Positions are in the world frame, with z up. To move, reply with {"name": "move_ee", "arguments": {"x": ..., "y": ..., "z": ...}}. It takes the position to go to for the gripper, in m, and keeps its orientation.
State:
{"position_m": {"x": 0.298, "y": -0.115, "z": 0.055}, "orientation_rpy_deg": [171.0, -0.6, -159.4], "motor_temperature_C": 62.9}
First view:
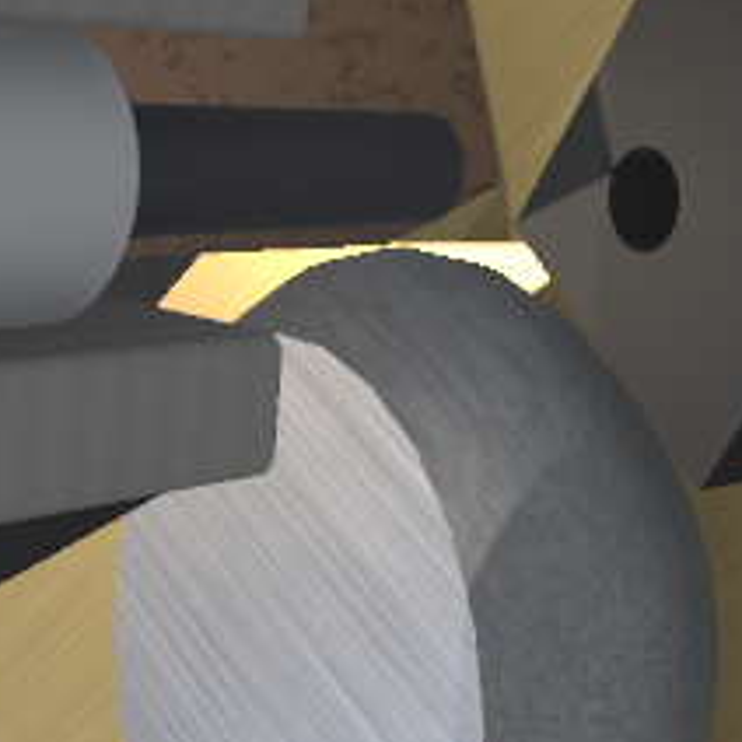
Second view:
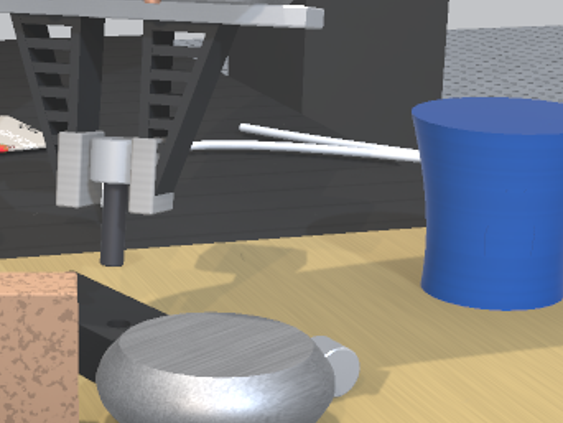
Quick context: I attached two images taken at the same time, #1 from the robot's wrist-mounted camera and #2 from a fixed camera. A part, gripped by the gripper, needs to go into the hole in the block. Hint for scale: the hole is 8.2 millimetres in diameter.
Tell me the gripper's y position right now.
-0.115
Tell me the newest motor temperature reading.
62.9 C
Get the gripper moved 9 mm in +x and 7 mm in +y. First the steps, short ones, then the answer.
Now at {"x": 0.298, "y": -0.115, "z": 0.055}
Move by {"x": 0.009, "y": 0.007, "z": 0.000}
x: 0.298 + 0.009 = 0.307
y: -0.115 + 0.007 = -0.108
z: 0.055 + 0.000 = 0.055
Final answer: {"name": "move_ee", "arguments": {"x": 0.307, "y": -0.108, "z": 0.055}}
